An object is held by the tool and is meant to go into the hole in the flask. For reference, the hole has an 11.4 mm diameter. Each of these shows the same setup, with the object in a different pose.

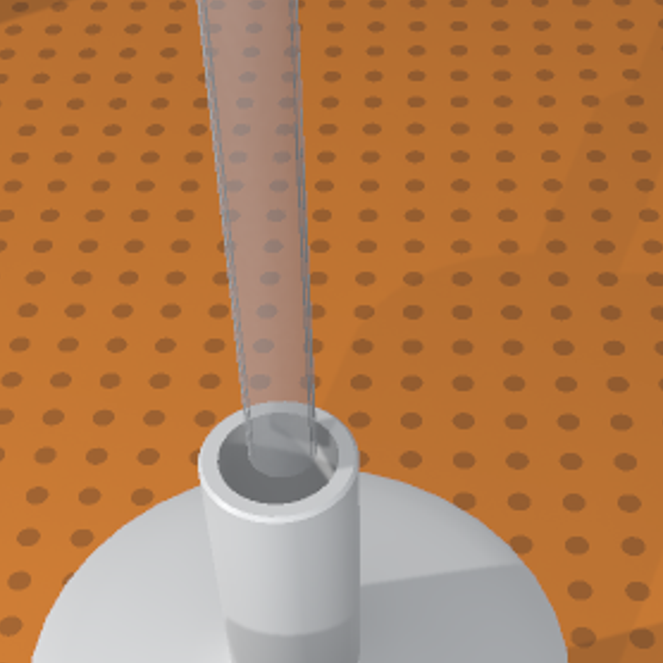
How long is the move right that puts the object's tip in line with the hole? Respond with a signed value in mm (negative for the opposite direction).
-0.5
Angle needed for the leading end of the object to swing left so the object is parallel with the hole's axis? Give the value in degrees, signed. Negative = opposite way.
0
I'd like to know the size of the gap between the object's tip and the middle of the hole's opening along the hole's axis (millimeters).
0.4

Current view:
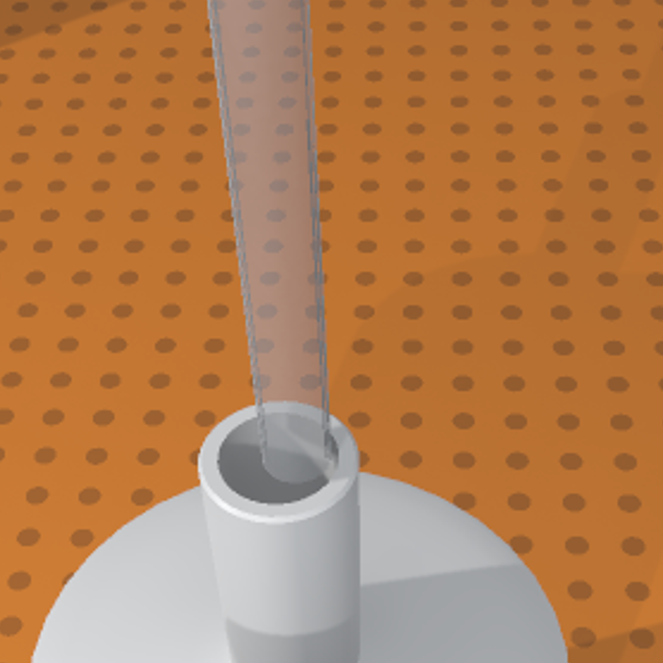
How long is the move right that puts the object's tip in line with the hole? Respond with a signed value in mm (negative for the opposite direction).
-1.7
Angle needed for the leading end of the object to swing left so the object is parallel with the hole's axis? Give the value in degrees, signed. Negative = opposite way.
1
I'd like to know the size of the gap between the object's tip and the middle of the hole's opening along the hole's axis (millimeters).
0.7

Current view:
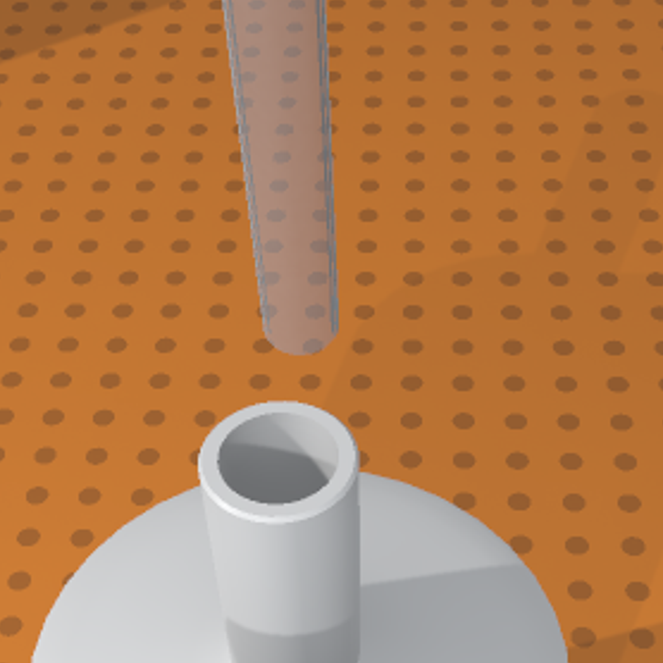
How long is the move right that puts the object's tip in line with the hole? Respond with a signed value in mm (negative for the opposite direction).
-2.9
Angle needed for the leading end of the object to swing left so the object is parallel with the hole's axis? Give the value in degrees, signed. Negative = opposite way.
1
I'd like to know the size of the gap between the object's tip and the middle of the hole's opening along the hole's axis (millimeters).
13.3

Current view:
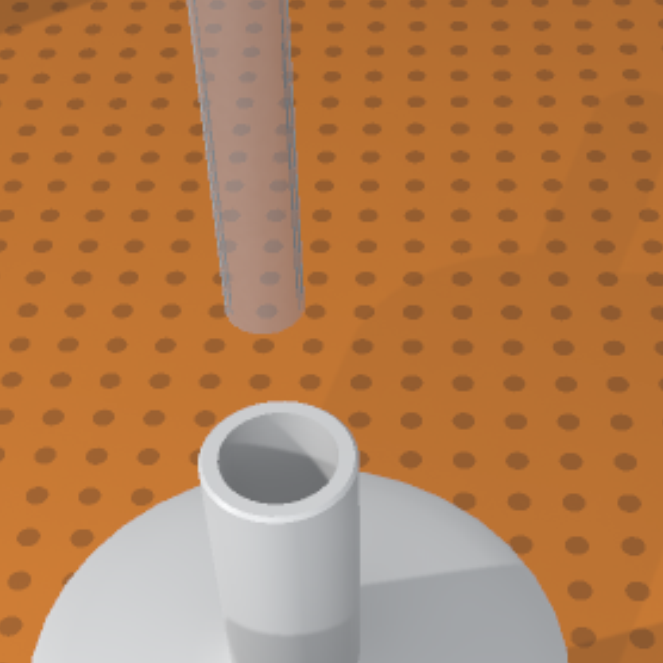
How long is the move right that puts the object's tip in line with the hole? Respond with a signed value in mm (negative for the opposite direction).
0.0
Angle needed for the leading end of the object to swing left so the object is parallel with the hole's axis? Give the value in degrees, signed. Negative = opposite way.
0
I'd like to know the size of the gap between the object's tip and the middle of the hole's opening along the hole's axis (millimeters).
17.3

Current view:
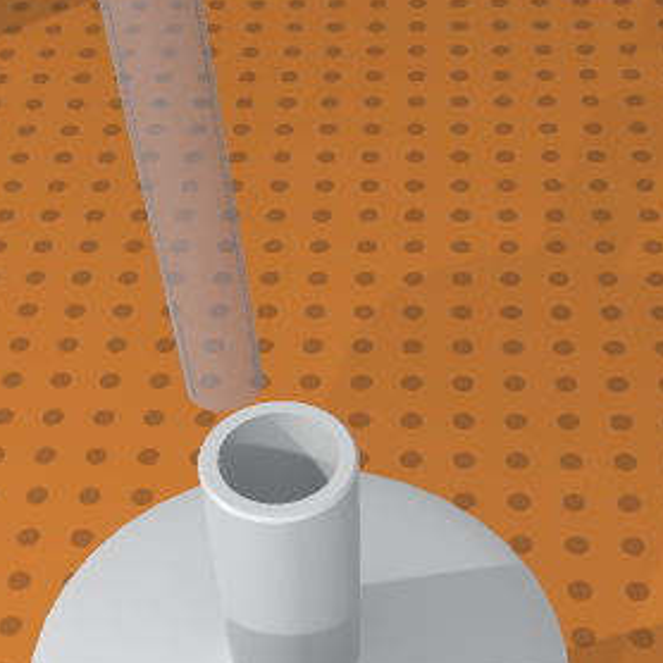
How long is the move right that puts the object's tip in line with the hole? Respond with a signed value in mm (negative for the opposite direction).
3.9
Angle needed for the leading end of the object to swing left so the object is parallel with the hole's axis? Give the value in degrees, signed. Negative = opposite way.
3
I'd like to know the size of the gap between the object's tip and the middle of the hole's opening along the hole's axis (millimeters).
11.7

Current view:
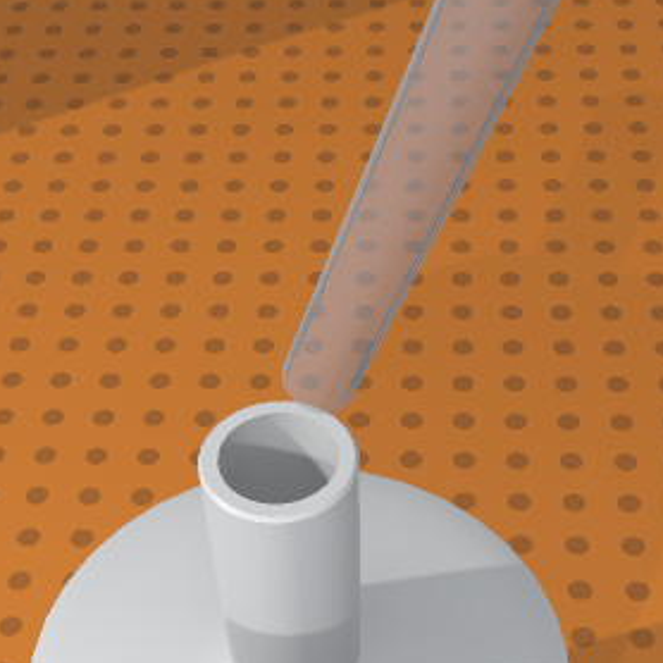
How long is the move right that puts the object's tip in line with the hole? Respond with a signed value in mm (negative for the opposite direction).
-4.0
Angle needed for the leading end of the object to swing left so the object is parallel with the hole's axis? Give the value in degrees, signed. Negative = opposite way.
-17
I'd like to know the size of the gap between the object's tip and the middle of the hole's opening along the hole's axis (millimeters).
10.2

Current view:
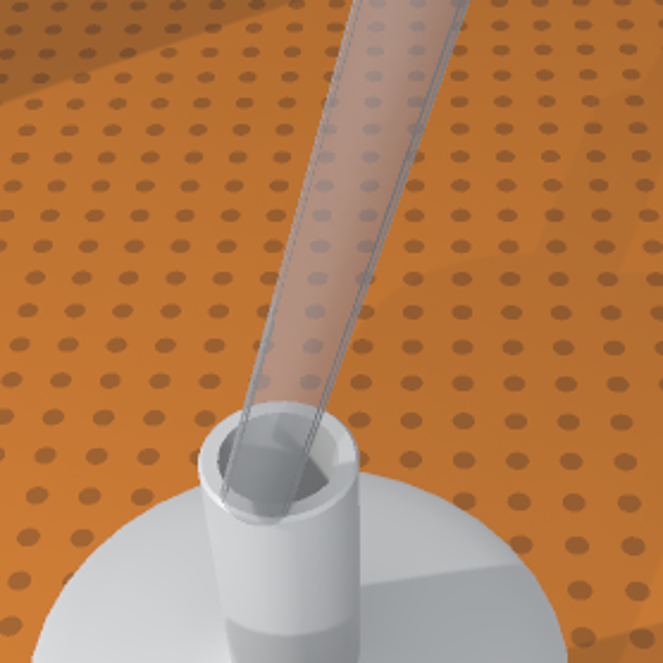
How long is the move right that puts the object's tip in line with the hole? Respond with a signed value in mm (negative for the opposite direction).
2.4
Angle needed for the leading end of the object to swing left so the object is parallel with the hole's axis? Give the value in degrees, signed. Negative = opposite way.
-16
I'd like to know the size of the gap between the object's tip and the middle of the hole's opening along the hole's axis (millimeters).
1.0

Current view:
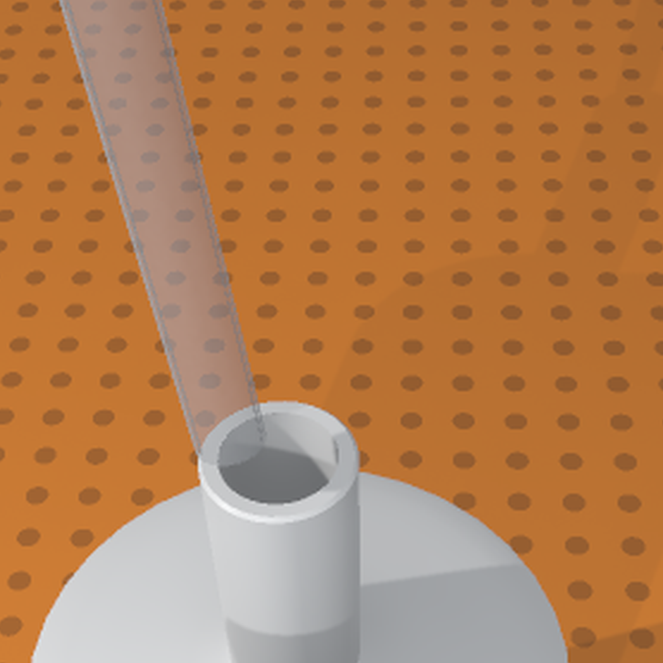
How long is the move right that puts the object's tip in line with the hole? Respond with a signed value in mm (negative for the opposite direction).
4.1
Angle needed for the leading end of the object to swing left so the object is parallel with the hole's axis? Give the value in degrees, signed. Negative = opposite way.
7
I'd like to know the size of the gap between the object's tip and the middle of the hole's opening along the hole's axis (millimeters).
5.5
